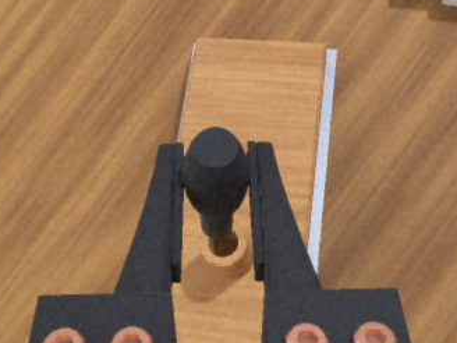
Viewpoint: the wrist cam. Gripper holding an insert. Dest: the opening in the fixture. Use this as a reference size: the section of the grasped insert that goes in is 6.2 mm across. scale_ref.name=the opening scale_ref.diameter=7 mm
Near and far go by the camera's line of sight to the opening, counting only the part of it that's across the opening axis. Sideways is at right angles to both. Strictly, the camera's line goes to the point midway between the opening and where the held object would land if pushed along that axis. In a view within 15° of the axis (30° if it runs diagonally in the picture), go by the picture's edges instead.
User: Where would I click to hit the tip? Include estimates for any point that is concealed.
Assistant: (216, 224)
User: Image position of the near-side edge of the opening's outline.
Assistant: (229, 255)
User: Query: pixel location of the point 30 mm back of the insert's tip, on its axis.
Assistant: (215, 153)
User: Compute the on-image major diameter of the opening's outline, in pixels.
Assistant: 31 px
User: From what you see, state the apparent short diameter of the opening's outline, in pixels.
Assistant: 29 px
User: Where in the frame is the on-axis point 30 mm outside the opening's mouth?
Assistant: (200, 200)
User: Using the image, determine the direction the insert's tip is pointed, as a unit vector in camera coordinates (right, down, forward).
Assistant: [0.00, 0.43, 0.90]
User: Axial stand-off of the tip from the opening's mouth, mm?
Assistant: 25.6 mm
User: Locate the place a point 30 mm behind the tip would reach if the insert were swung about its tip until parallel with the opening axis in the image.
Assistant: (186, 167)
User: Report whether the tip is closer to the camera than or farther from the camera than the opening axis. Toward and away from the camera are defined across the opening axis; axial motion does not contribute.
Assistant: Closer
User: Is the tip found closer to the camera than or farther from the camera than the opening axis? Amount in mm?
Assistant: Closer, 4.3 mm
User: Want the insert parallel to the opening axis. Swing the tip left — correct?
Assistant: No
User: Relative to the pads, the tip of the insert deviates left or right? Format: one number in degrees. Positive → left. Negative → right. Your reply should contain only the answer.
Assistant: 0.0
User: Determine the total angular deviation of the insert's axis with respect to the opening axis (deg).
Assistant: 9.2°
